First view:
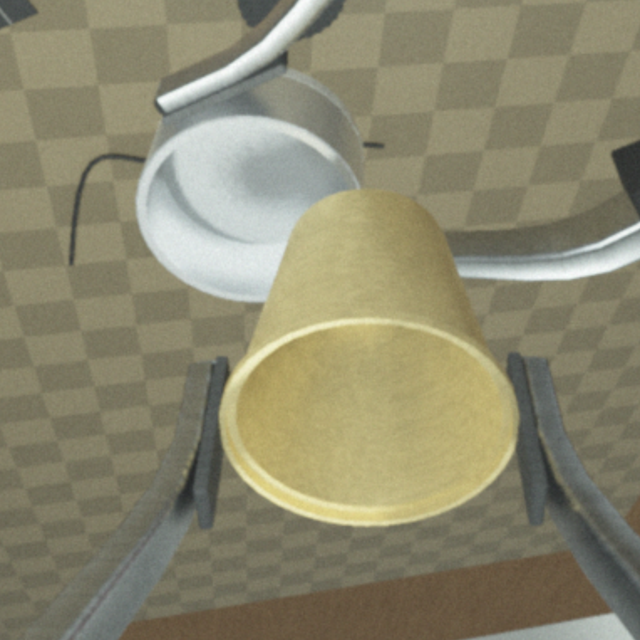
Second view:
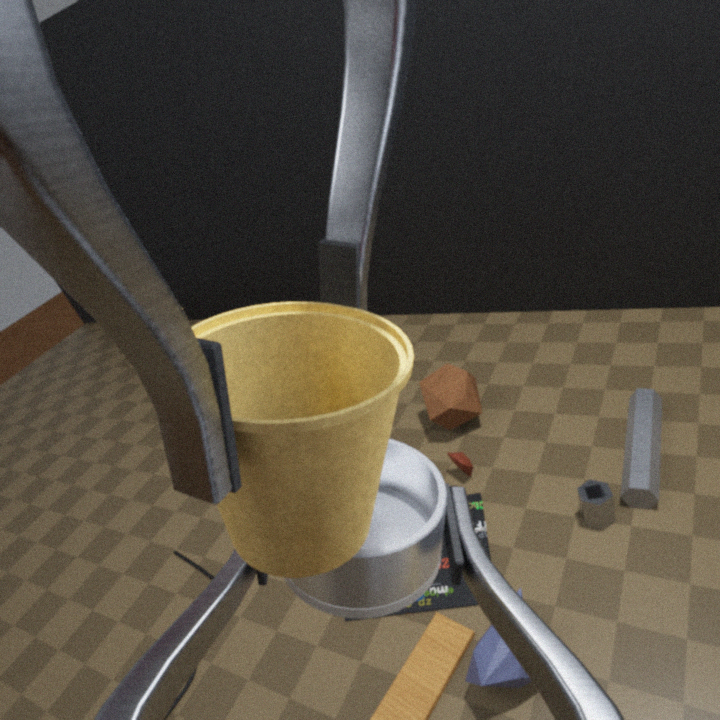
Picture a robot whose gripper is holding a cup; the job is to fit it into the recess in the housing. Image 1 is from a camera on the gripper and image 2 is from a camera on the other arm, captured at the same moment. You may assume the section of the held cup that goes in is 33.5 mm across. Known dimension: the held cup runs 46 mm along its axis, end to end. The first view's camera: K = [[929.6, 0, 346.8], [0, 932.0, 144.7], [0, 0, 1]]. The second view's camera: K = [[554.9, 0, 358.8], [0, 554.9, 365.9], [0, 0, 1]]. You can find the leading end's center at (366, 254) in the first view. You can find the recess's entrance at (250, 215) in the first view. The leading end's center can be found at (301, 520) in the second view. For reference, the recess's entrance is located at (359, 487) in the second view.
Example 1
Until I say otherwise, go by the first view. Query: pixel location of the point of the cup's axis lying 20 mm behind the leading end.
(367, 320)
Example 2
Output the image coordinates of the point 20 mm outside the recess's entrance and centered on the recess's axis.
(240, 276)
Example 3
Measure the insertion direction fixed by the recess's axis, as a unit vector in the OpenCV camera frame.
[0.01, -0.53, 0.85]
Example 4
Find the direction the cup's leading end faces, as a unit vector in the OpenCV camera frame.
[0.01, -0.53, 0.85]
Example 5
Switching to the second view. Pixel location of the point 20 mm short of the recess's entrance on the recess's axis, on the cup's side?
(358, 429)
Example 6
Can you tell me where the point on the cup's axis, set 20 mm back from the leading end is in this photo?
(296, 455)
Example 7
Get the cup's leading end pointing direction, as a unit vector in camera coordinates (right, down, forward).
[0.00, 0.87, 0.49]
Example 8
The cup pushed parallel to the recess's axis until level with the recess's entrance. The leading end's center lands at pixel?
(303, 545)
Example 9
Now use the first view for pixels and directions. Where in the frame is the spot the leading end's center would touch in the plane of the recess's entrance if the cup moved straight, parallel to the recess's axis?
(366, 230)
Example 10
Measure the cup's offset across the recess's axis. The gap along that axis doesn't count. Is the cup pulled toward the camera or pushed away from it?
pushed
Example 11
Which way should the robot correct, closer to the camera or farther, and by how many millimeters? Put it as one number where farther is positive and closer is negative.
-1.9 mm
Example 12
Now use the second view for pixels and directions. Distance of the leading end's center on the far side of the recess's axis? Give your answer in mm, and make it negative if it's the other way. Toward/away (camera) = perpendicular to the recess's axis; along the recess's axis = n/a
-19.9
